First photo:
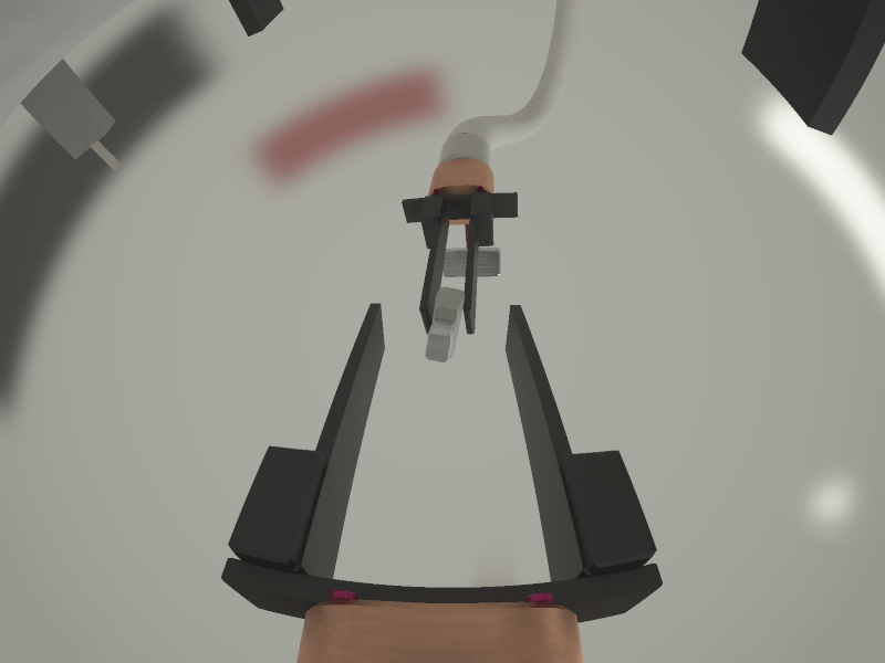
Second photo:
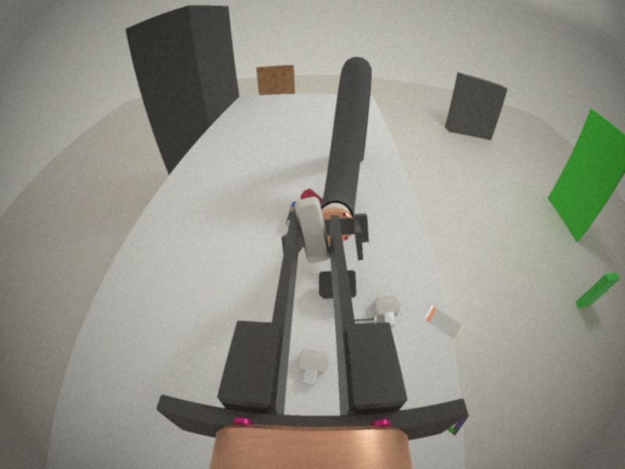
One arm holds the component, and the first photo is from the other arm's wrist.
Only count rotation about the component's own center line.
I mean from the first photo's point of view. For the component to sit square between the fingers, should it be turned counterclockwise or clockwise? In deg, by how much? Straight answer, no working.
13° counterclockwise

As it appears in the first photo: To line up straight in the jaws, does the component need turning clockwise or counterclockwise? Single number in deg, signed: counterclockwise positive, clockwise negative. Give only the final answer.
13

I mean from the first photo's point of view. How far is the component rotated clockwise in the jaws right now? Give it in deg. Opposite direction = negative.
13
